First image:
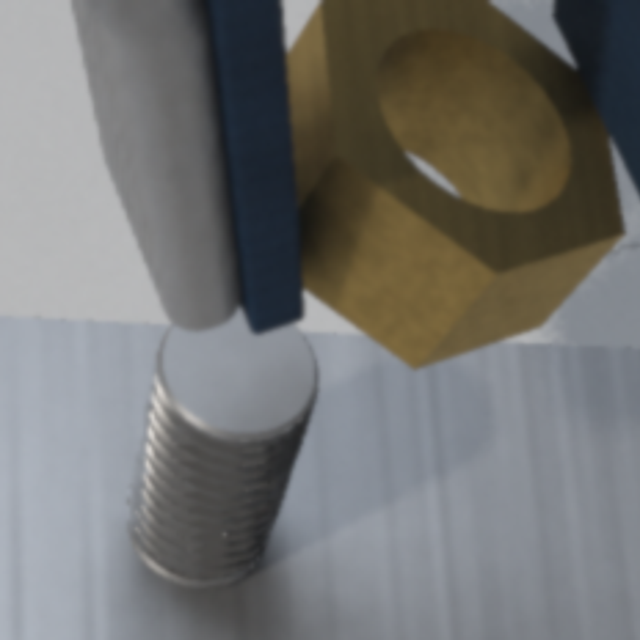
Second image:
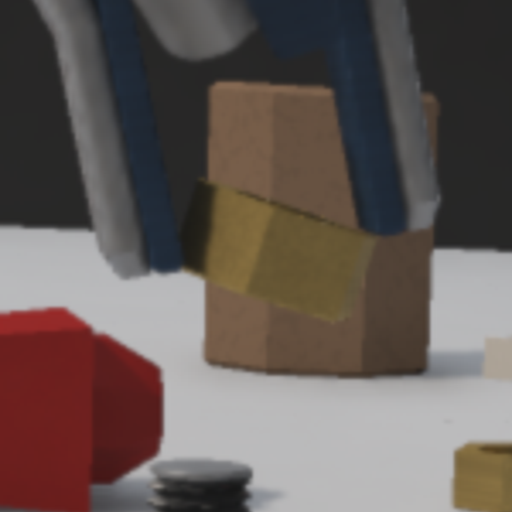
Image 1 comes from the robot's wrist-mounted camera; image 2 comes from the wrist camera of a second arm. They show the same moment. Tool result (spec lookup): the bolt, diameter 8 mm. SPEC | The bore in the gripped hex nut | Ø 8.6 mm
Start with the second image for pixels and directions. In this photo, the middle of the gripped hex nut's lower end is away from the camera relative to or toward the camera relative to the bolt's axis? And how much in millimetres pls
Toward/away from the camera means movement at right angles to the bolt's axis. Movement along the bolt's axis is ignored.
toward, 2.4 mm
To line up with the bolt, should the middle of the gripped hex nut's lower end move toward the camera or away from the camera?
away
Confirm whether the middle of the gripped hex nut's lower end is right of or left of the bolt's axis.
right
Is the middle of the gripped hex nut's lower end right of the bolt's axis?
yes
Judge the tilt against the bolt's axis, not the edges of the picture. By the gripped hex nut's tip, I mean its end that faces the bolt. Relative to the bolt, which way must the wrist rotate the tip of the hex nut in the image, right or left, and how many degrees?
Right, 16 degrees
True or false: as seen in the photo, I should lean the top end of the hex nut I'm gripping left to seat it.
True
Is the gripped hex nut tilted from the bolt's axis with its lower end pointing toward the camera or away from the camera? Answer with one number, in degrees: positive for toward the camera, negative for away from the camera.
0
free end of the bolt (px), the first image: (239, 365)
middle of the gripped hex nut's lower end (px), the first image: (394, 225)
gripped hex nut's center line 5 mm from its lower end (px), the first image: (453, 149)
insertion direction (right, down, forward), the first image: [-0.19, 0.35, 0.92]
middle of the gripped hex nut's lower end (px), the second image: (261, 294)
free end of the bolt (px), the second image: (201, 465)
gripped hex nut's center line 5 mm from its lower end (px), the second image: (282, 231)
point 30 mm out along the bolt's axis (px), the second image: (211, 71)
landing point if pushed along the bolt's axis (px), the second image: (256, 471)
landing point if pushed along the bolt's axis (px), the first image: (334, 400)
